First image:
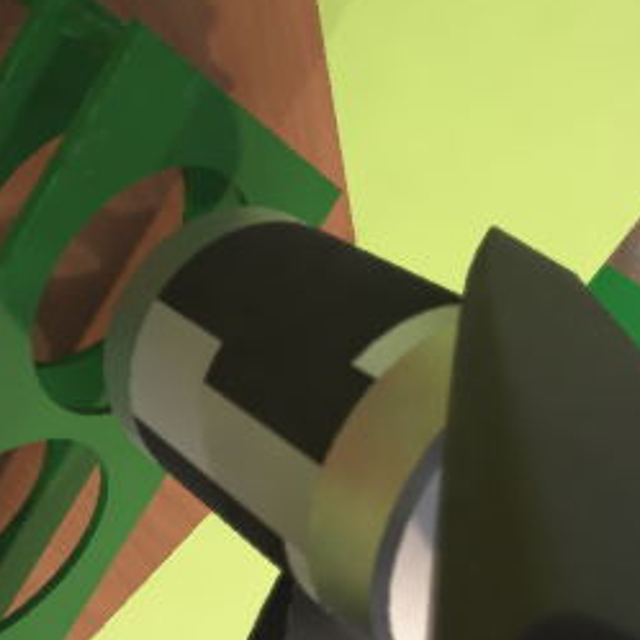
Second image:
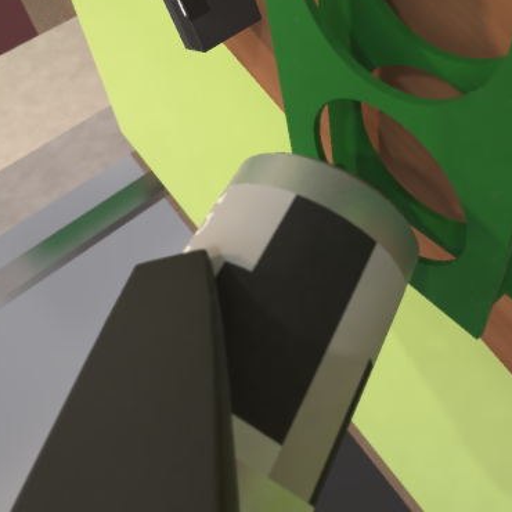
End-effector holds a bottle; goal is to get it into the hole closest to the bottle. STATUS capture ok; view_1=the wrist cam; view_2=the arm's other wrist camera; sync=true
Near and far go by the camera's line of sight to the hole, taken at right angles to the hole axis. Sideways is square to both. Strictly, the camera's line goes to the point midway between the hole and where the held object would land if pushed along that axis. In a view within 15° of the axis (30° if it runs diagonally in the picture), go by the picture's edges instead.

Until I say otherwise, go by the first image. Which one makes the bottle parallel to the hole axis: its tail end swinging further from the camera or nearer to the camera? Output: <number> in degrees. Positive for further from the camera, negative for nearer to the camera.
+22
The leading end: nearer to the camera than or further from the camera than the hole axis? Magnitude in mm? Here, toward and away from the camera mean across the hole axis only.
Further, 4.6 mm
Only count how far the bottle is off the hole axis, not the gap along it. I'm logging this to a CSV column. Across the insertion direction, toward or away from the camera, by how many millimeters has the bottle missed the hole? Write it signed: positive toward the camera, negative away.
-4.6
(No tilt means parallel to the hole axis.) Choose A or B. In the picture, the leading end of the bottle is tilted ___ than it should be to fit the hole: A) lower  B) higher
A
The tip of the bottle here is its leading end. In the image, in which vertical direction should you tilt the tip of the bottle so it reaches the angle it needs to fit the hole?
Up
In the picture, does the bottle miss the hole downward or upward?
It misses upward in the picture.
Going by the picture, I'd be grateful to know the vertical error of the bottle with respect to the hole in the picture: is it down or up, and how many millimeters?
Up, 2.1 mm
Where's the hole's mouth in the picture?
[153, 297]
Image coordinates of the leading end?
[230, 341]
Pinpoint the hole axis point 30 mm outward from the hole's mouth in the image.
[257, 373]
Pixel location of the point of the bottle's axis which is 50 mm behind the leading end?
[380, 438]
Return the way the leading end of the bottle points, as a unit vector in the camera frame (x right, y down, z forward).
[-0.68, -0.42, 0.60]
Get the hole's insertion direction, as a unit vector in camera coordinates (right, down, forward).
[-0.79, -0.56, 0.26]
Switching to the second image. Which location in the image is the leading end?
[325, 213]
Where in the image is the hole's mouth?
[380, 185]
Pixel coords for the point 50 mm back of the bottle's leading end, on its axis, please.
[242, 368]
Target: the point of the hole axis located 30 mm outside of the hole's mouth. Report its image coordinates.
[306, 244]
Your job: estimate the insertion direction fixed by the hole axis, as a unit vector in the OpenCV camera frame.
[0.78, -0.55, 0.29]
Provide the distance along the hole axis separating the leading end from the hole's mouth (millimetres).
18.3 mm
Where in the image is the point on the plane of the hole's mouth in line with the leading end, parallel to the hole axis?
[368, 179]
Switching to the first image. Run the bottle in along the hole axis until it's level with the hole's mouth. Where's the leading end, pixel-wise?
[169, 296]
